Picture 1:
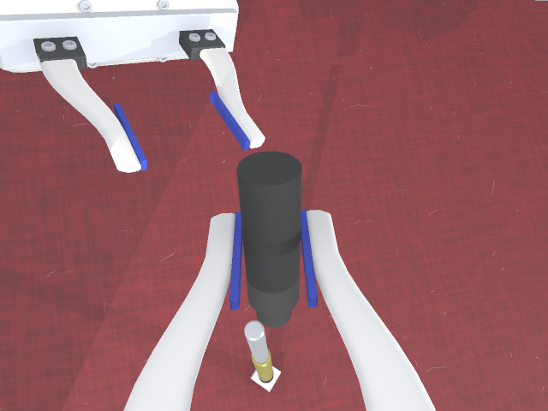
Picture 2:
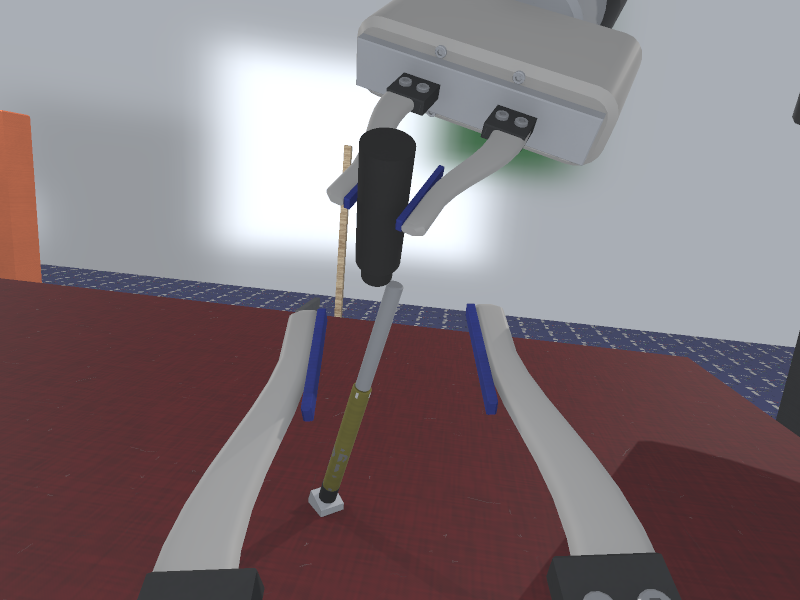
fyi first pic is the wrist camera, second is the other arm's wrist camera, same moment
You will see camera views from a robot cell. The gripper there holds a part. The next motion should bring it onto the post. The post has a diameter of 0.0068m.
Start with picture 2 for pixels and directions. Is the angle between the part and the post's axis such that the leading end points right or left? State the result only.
right
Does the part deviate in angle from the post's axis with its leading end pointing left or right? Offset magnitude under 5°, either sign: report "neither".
right
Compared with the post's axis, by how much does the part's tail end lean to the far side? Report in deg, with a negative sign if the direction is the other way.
-23.7
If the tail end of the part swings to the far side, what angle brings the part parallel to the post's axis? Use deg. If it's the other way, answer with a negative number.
23.7
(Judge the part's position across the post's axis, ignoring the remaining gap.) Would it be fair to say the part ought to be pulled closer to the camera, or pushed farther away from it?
pushed
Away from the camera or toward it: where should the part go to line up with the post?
Away from it
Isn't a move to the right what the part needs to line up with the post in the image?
Yes
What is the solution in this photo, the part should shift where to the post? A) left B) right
B
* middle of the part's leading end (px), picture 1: (274, 313)
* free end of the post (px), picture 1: (254, 330)
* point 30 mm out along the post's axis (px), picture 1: (248, 307)
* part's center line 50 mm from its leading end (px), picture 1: (270, 194)
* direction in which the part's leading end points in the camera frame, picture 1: [0.02, 0.79, 0.61]
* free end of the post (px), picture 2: (395, 284)
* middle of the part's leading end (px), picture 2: (376, 275)
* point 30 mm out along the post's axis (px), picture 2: (418, 214)
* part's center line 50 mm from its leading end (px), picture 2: (385, 168)
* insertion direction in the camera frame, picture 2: [-0.28, 0.84, 0.47]
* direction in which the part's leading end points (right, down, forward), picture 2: [-0.09, 0.62, 0.78]
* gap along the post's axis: 2.5 mm
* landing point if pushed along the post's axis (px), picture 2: (374, 281)
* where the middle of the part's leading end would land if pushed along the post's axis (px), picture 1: (274, 315)
